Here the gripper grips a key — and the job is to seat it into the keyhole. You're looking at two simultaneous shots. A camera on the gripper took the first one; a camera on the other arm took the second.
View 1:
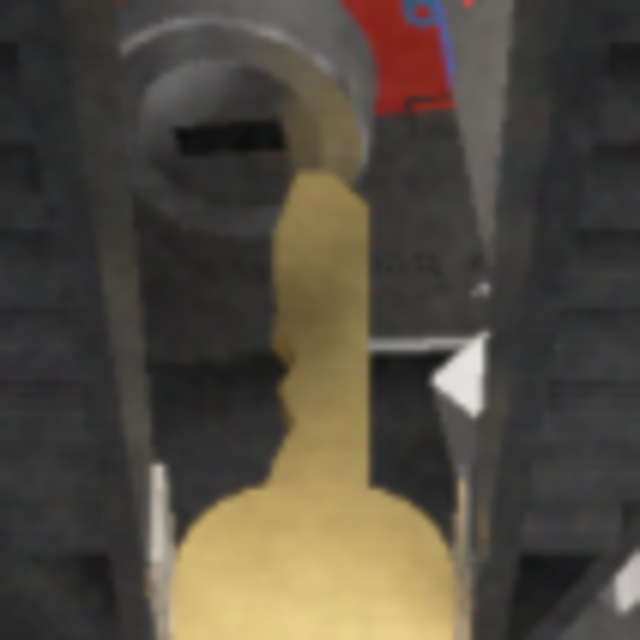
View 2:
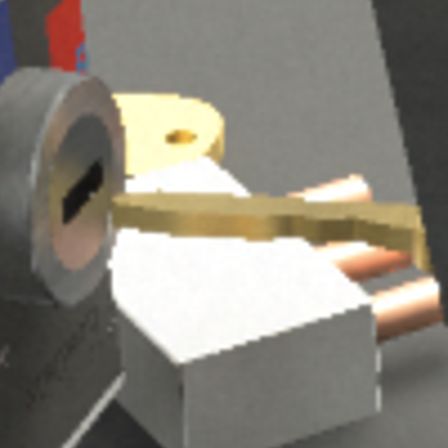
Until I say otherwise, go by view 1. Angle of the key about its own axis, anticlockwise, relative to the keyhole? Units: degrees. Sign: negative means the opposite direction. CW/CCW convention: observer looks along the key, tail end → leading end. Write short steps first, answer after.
Across its leading end, its midline runs from [298, 185] to [329, 185]
Matched to the keyhole, that would run from [298, 188] to [329, 182]
So it's rolled about 13° clockwise
Answer: -13
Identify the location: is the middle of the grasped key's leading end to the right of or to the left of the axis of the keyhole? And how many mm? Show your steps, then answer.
Leading end at [313, 185], keyhole at [230, 137]
Gap along the axis ≈ 0.3 mm
Pushed straight in, it lands at [314, 181]
Its miss has a component of 90.2 px to the right
Scale that way ≈ 13.28 px/mm
Offset = 90.2 / 13.28 = 6.8 mm
Answer: 6.8 mm right
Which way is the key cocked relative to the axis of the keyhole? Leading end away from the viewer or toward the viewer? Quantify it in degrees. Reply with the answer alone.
2° away
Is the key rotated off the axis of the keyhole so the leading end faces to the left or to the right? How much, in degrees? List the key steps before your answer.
Leading end at [313, 185]
30 mm back along its center line: [313, 519]
If it were straight, that would be at [261, 523]
The difference has a component of 51.0 px to the right
At about 13.77 px/mm, that's 51.0 / 13.77 = 3.7 mm
Its tail end leans asin(3.7 / 30) = 7° that way, so its leading end points to the left
Answer: 7° left
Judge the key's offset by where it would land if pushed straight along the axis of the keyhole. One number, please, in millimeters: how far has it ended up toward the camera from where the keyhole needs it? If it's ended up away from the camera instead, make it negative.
-2.5 mm
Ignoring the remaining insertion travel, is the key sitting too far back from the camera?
Yes.
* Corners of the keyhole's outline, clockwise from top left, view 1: [170, 126], [280, 117], [289, 148], [181, 156]
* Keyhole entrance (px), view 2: [82, 191]
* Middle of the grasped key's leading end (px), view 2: [115, 210]
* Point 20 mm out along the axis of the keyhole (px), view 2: [293, 219]
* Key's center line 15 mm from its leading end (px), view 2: [276, 221]
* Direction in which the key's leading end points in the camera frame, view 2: [-0.99, -0.07, 0.11]
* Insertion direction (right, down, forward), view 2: [-0.97, -0.14, 0.22]
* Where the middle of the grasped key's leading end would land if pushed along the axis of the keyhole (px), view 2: [112, 210]
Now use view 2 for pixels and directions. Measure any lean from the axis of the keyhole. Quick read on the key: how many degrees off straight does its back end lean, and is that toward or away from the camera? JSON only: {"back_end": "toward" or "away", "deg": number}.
{"back_end": "away", "deg": 7}
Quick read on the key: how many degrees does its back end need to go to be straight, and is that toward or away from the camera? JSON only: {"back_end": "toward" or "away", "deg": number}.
{"back_end": "toward", "deg": 7}
